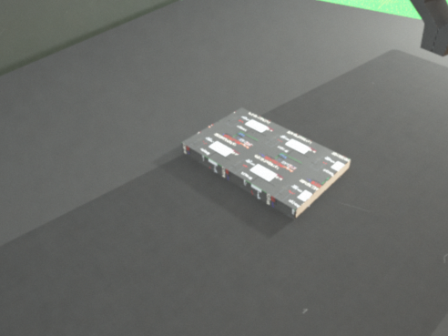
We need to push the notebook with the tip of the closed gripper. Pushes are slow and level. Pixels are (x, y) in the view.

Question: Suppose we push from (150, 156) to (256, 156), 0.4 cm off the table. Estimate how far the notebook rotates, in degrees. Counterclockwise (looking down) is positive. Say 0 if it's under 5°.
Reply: -13
